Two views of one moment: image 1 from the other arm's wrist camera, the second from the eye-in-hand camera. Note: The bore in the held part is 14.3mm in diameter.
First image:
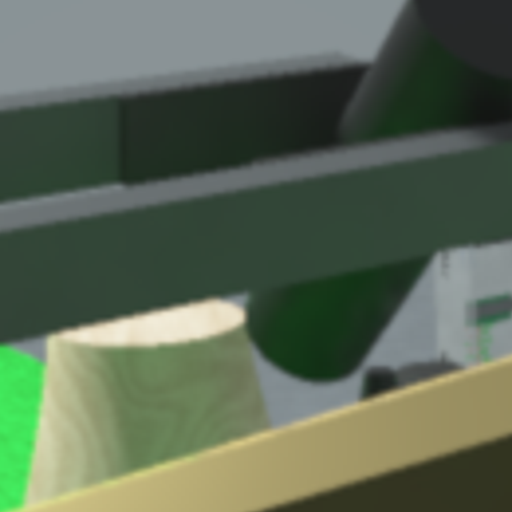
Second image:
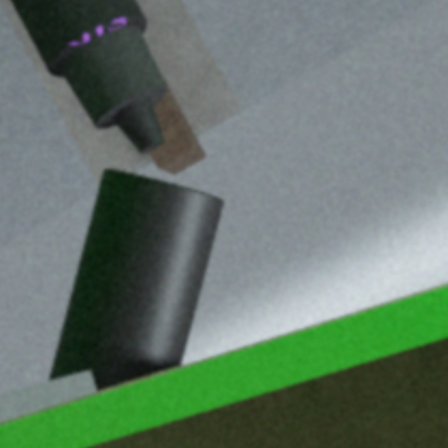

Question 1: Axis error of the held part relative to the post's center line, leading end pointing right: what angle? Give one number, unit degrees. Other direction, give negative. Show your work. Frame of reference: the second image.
Leading end at (164, 184)
20 mm back along its center line: (126, 329)
If it were straight, that would be at (236, 316)
The difference has a component of 103.4 px left
At about 7.57 px/mm, that's 103.4 / 7.57 = 13.7 mm
Its rear end leans asin(13.7 / 20) = 43° that way, so its leading end points right
Answer: 43
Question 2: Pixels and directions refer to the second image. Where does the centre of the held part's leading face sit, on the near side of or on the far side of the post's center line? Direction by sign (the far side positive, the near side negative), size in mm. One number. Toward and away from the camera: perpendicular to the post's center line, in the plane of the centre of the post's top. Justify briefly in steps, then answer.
The second image: leading end at (164, 184), post at (152, 147)
The first image: leading end at (305, 329), post at (379, 370)
Let g be the gap along the axis, d the offset away from the second image's camera, and s the offset to the right in the second image
s ≈ -1.0 mm
In the second image it looks 5.0 mm out along the axis: 0.98 g + 0.19 d = 5.0
In the first image it looks -9.0 mm across the axis (right is positive): 0.87 d - 0.49 s = -9.0
Solving: g = 7.2 mm, d = -10.9 mm
Answer: -10.9
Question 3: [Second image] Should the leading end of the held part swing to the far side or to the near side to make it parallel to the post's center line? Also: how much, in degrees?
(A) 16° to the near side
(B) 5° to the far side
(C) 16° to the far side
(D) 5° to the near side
B
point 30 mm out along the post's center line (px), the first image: (373, 137)
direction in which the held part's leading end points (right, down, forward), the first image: [-0.29, 0.58, 0.76]
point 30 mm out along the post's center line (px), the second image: (252, 331)
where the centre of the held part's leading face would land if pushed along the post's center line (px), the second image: (138, 136)
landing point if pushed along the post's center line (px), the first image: (307, 385)
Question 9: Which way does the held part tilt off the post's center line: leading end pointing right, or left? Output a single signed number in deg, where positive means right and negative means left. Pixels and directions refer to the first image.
-22
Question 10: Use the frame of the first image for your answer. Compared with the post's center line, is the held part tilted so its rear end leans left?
no
